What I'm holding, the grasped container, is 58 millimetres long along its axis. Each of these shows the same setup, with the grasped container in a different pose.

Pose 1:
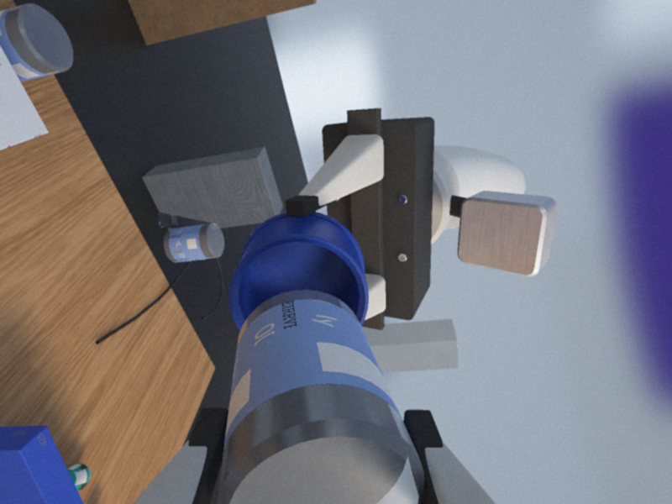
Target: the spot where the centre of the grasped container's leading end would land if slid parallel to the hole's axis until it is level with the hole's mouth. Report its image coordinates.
(303, 317)
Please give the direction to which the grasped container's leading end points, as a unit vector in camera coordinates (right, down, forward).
[-0.15, -0.33, 0.93]

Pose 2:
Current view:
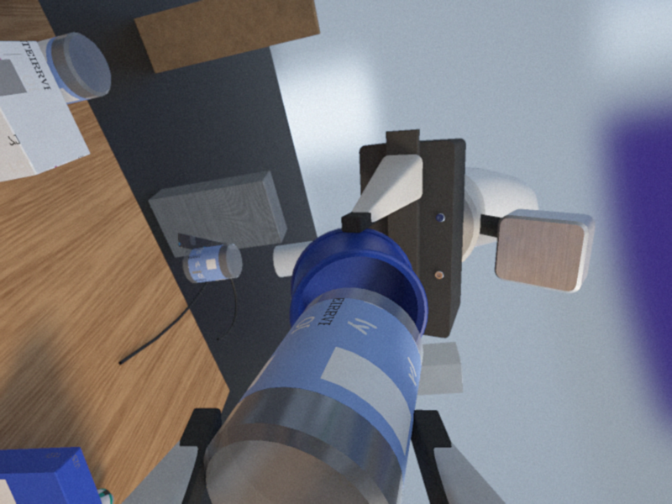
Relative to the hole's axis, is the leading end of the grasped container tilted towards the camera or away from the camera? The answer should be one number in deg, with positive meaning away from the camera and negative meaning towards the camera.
-2
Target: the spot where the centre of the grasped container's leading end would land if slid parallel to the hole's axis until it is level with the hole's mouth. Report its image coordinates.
(354, 317)
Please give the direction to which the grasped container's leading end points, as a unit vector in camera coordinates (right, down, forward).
[0.30, -0.37, 0.88]

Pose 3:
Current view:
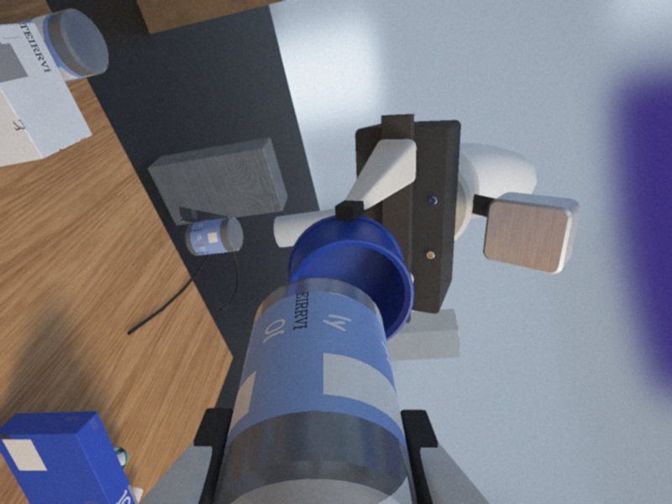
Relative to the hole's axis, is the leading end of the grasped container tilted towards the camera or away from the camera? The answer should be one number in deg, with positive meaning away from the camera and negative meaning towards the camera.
-10
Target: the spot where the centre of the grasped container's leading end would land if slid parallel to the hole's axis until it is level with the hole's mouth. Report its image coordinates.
(318, 285)
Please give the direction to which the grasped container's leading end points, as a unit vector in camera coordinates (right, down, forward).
[-0.01, -0.52, 0.86]

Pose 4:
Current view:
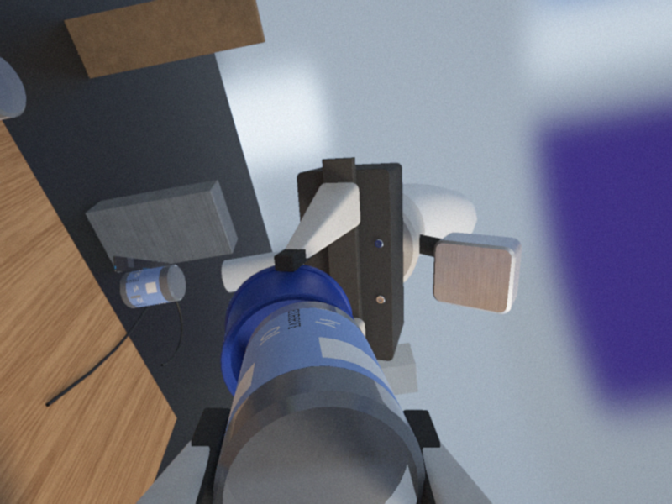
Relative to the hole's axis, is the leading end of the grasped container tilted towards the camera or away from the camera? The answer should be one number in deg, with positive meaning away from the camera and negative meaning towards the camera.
5
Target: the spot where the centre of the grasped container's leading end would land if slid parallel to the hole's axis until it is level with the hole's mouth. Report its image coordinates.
(305, 345)
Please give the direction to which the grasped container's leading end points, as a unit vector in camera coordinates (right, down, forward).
[-0.10, -0.17, 0.98]
